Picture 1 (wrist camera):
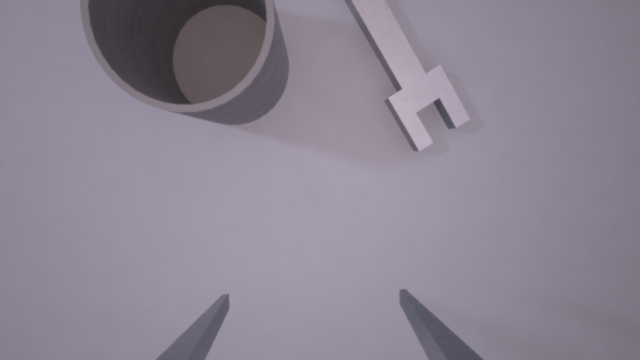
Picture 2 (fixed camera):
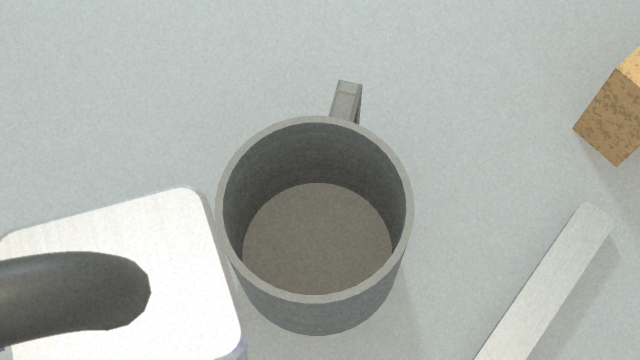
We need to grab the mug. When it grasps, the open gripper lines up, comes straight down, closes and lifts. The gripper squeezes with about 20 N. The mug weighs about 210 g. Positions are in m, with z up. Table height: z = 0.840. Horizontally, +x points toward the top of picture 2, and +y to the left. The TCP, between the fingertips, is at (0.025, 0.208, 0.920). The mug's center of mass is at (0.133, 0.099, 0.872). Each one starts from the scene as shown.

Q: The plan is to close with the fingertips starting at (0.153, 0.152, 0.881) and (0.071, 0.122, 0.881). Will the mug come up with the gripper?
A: No.

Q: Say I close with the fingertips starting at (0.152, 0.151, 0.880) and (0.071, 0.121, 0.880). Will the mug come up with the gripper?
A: No.

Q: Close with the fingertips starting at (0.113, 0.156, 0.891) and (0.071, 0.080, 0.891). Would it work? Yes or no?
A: No

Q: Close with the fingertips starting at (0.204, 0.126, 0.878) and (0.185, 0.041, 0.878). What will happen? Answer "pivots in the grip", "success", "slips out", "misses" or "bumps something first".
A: success

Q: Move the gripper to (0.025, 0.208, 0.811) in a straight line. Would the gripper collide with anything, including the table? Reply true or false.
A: true

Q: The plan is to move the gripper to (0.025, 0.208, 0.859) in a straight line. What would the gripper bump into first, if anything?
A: Nothing

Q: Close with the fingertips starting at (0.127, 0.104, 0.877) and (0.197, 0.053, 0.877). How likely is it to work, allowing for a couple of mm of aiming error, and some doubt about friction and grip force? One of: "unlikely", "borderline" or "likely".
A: likely

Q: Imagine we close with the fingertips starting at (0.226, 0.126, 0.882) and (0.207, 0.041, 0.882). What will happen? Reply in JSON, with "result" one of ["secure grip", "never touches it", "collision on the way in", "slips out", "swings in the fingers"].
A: {"result": "never touches it"}

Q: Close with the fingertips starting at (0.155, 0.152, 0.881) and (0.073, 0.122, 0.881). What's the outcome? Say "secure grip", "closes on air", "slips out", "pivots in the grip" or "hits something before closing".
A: slips out

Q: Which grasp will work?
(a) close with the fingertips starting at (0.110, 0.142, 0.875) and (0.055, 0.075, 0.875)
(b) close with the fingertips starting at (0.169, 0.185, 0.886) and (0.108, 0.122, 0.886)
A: (b)

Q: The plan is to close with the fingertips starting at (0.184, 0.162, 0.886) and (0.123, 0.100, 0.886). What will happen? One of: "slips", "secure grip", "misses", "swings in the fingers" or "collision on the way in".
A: secure grip

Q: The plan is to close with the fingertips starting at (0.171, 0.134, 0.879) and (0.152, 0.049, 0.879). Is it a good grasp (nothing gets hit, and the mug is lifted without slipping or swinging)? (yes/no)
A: yes

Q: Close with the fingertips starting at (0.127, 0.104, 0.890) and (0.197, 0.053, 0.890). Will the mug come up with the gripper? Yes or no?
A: Yes

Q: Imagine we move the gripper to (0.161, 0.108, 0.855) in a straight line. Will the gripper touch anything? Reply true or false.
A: true
